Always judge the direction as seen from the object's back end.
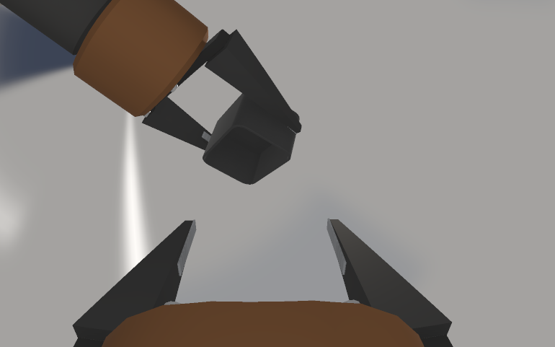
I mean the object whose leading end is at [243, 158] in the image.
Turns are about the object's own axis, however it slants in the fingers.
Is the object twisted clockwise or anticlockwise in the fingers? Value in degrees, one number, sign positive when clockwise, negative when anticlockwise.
11
